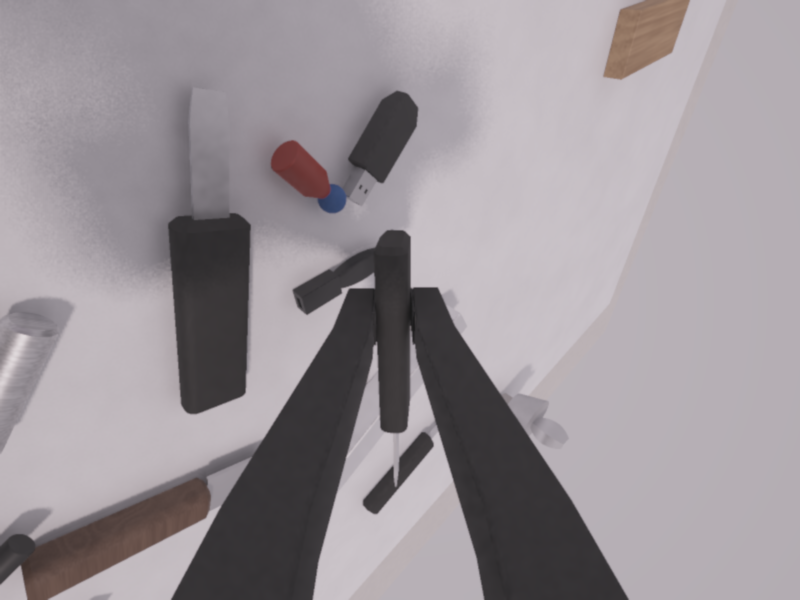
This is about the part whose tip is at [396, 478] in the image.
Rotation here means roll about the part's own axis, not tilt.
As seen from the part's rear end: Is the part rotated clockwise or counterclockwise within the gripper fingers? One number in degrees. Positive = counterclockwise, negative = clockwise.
-6.2
